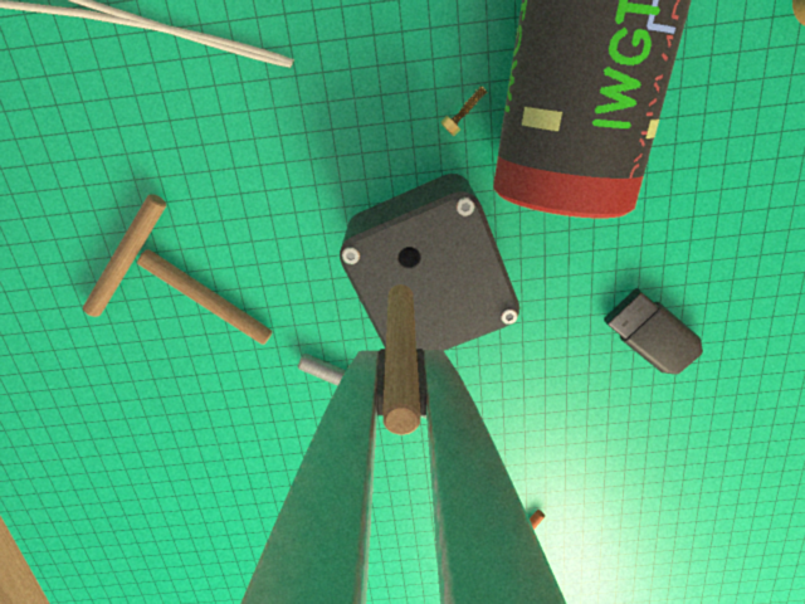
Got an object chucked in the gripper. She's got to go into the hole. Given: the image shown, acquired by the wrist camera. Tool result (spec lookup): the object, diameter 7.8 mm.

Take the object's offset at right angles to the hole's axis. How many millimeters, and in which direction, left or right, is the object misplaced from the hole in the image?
3.2 mm, left

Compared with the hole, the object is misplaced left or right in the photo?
Left

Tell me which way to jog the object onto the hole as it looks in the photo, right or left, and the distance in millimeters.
Right, 3.2 millimeters
